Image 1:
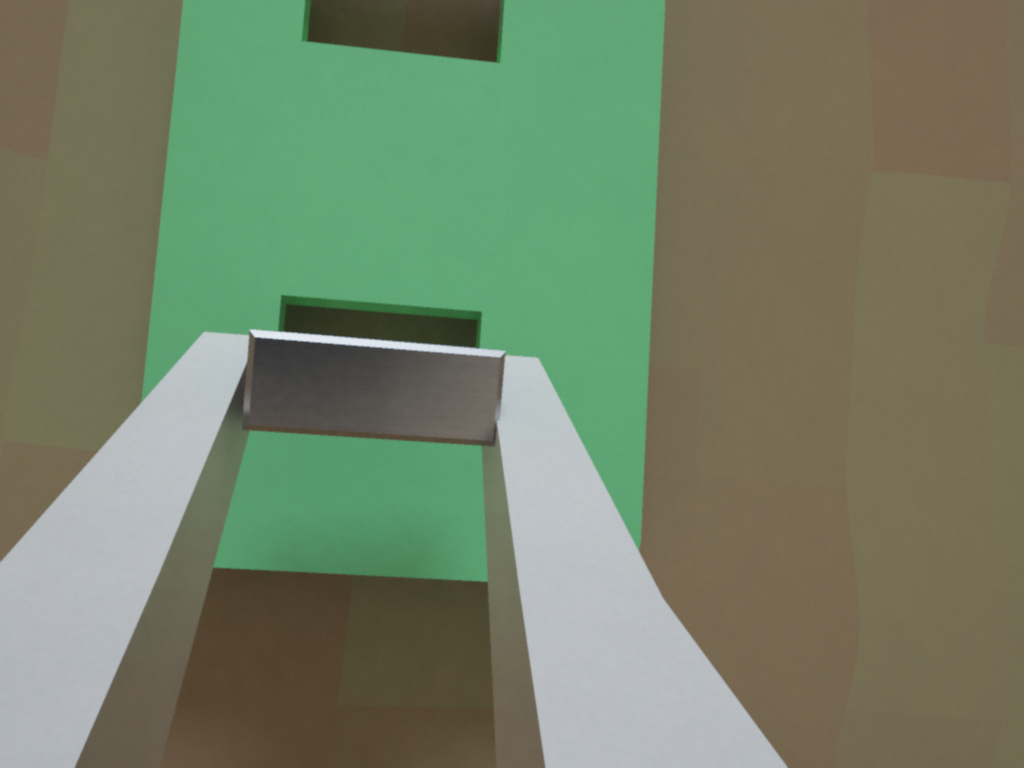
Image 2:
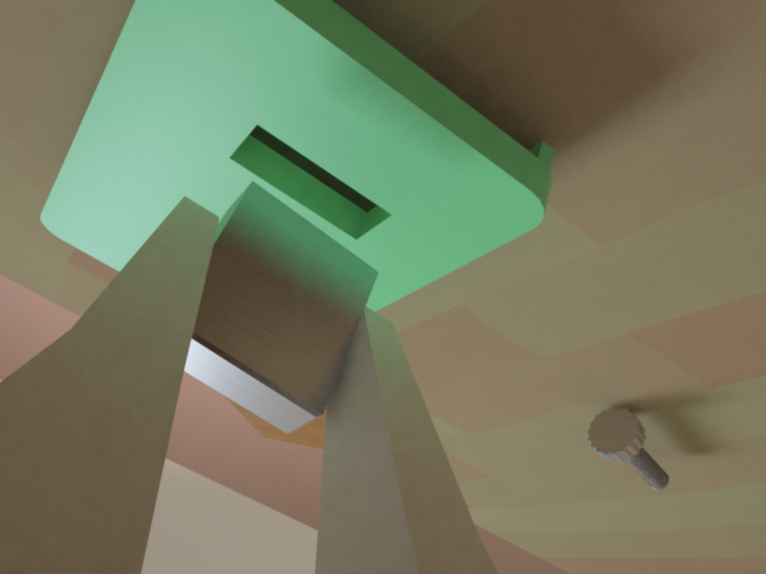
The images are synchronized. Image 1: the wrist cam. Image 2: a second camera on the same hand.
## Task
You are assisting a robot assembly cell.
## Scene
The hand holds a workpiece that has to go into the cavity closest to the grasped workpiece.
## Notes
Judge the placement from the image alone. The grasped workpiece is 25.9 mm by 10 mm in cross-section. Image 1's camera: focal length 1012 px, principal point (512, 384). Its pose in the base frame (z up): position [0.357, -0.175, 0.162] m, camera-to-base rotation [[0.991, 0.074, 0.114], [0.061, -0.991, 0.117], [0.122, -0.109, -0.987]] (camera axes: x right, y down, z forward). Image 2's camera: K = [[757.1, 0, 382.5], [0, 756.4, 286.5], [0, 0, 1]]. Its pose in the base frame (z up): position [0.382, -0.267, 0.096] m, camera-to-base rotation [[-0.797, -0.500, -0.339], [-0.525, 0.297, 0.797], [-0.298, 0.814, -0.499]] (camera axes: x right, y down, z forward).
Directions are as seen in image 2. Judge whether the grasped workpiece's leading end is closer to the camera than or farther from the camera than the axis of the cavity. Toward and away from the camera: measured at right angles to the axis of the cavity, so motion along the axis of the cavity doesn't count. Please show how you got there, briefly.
Leading end at (303, 239), cavity at (310, 186)
Gap along the axis ≈ 14.3 mm
Pushed straight in, it lands at (331, 176)
Its miss has a component of 17.6 px closer to the camera
Scale that way ≈ 3.2 px/mm
Offset = 17.6 / 3.2 = 5.5 mm
=> Closer

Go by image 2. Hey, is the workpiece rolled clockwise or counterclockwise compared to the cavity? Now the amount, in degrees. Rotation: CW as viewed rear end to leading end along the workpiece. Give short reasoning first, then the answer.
Across its leading end, its midline runs from (243, 196) to (360, 279)
Matched to the cavity, that would run from (243, 196) to (360, 279)
So it's rolled about 0°
=> 0 deg

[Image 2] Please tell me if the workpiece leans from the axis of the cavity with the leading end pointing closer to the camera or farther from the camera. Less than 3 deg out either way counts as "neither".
Farther
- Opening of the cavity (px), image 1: (379, 348)
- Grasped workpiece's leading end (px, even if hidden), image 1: (364, 377)
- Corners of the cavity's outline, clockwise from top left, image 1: (281, 294), (482, 311), (476, 400), (273, 386)
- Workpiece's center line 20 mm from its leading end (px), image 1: (371, 384)
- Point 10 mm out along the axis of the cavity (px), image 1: (378, 337)
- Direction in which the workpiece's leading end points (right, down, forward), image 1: [-0.18, -0.05, 0.98]
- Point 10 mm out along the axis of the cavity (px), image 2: (291, 228)
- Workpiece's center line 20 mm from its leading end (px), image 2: (259, 328)
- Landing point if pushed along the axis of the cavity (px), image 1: (366, 388)

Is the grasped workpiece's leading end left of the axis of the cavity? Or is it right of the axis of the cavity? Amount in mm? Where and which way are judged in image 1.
1.7 mm left

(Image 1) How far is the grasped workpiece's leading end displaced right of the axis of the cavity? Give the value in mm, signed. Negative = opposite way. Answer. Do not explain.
-1.7
